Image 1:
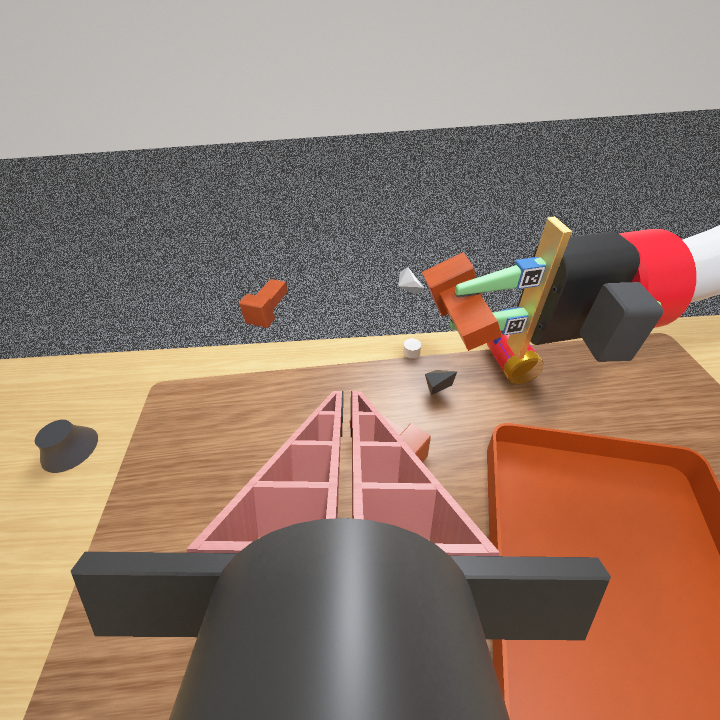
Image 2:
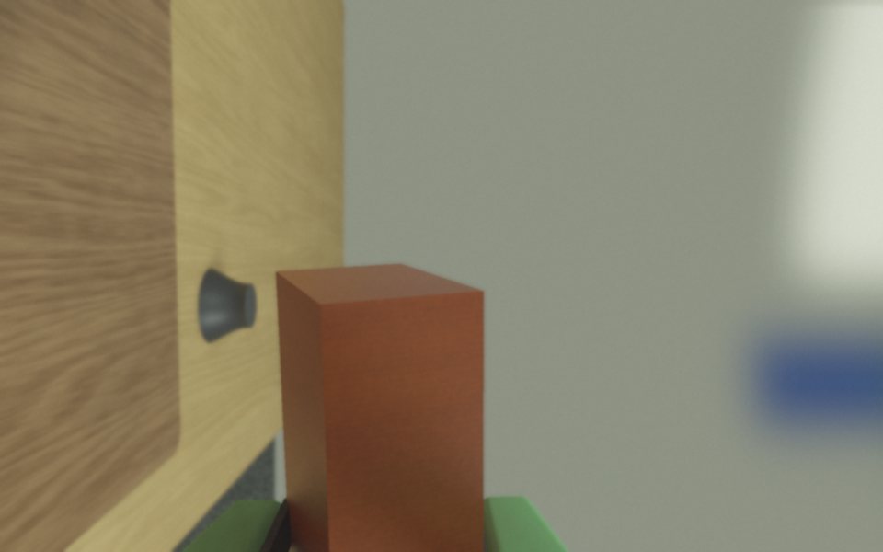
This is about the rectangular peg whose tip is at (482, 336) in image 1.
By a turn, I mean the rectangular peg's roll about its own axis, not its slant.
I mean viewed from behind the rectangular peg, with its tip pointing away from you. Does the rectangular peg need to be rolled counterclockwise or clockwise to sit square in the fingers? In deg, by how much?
counterclockwise, 22.4°
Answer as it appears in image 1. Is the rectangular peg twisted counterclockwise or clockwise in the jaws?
counterclockwise
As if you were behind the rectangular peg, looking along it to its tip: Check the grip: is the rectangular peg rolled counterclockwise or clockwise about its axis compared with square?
clockwise
